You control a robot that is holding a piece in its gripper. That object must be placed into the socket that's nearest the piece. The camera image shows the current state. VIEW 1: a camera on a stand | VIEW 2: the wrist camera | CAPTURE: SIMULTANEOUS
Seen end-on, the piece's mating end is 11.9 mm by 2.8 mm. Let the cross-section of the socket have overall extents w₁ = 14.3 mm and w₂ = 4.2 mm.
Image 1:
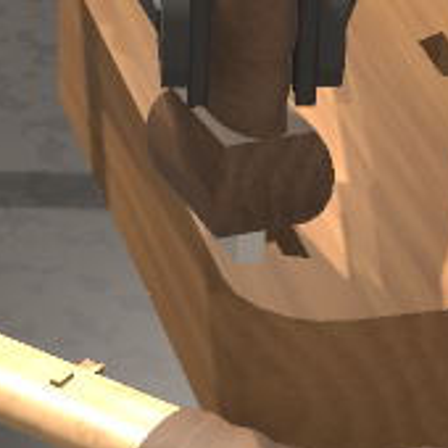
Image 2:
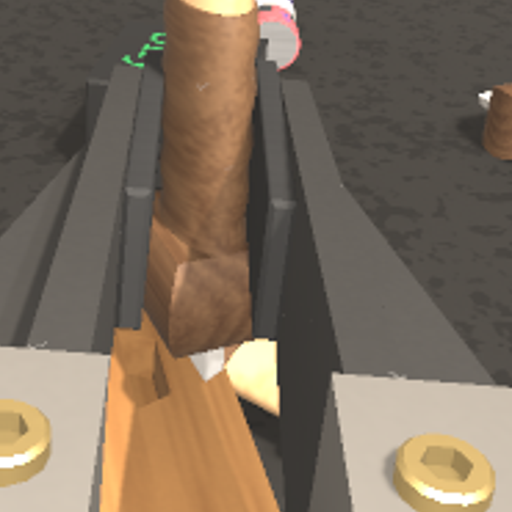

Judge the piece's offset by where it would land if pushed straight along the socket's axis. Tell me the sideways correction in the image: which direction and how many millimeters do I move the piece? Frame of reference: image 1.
Right, 5.7 mm
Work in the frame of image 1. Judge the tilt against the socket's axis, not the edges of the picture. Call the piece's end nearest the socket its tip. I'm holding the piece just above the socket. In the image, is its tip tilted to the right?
No
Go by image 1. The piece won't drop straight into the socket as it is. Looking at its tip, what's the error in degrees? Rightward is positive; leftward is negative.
-2°
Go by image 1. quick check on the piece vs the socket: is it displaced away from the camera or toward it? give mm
toward the camera, 4.0 mm
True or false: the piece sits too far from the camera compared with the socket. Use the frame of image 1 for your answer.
False
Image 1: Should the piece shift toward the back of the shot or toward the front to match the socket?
Toward the back
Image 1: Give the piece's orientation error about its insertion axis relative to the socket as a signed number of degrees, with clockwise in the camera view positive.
-10°
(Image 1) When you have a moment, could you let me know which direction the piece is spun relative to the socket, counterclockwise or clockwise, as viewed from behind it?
Counterclockwise
